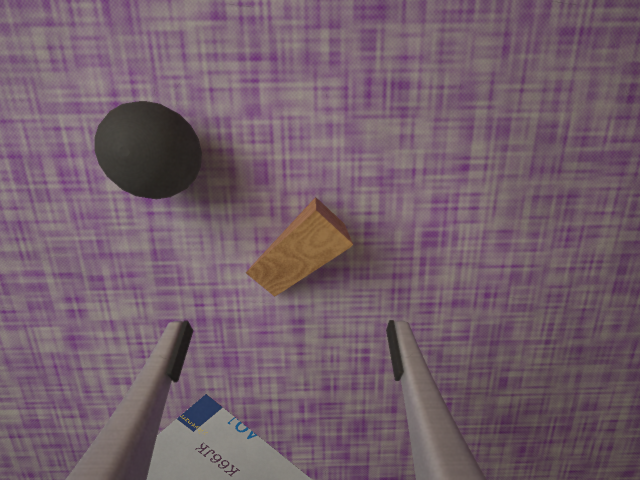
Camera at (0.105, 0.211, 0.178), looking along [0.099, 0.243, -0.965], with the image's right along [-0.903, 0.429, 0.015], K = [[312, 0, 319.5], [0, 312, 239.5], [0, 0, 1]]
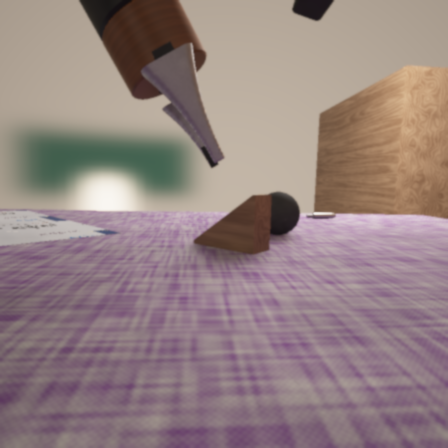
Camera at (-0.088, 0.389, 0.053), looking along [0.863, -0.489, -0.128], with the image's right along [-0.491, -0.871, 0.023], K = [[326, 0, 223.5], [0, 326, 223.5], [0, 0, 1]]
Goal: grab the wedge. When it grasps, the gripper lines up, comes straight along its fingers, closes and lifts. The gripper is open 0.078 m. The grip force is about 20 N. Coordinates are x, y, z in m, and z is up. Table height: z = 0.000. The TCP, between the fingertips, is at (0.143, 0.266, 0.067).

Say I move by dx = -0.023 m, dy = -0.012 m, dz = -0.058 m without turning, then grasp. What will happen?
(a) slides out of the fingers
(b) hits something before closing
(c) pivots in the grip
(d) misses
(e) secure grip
e
